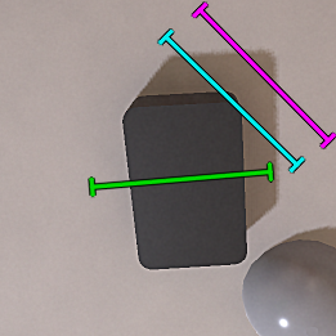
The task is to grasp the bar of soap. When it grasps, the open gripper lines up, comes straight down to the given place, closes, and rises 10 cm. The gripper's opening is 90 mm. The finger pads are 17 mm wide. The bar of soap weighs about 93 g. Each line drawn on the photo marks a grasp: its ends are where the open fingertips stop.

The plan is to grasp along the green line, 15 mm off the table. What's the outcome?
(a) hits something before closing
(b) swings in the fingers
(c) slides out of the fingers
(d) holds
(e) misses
d
